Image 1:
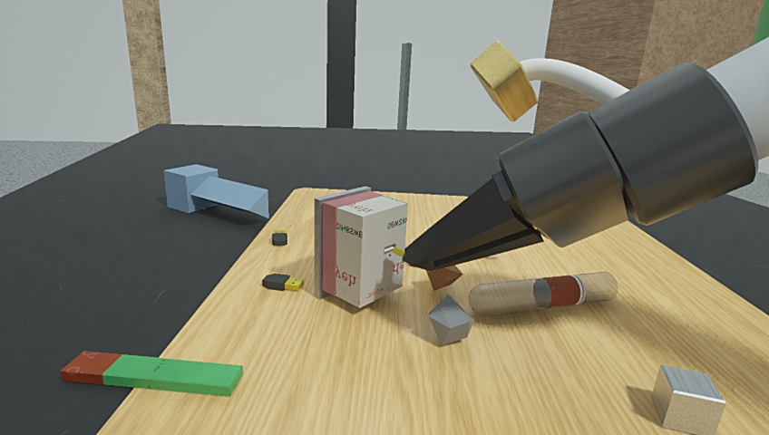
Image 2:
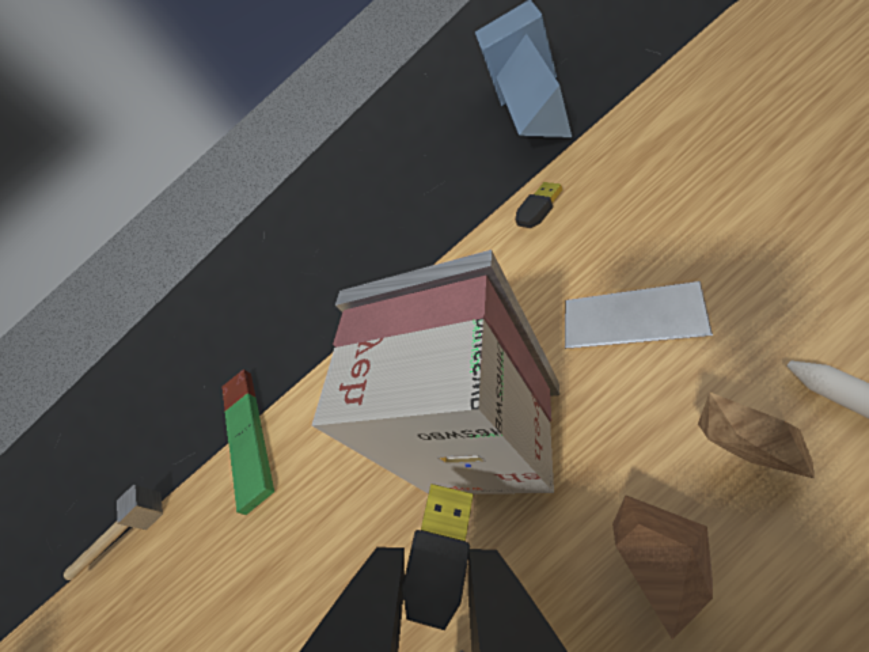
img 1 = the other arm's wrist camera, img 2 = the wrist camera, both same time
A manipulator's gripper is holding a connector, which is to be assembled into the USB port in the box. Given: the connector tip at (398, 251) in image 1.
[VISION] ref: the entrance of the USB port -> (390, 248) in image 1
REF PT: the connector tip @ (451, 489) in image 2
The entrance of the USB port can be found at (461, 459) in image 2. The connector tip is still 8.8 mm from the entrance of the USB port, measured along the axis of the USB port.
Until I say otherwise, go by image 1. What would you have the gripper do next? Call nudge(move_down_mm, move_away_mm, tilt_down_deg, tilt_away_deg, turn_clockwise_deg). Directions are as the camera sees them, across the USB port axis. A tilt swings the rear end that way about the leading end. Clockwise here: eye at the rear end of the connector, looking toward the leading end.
nudge(0.2, 2.0, -4, 6, -26)
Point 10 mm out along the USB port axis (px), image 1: (400, 252)
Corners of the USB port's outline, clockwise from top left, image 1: (384, 247), (395, 243), (395, 249), (384, 253)
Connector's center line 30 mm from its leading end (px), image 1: (428, 266)
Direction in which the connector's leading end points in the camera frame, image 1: [-0.66, -0.28, 0.70]
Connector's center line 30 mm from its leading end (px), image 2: (426, 618)
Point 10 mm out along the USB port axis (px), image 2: (458, 495)
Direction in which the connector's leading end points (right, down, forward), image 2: [0.22, -0.83, 0.51]
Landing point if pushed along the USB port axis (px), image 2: (454, 458)
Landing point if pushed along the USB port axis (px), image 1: (388, 247)
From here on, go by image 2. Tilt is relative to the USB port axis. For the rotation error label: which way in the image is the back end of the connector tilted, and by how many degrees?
Left, 7°
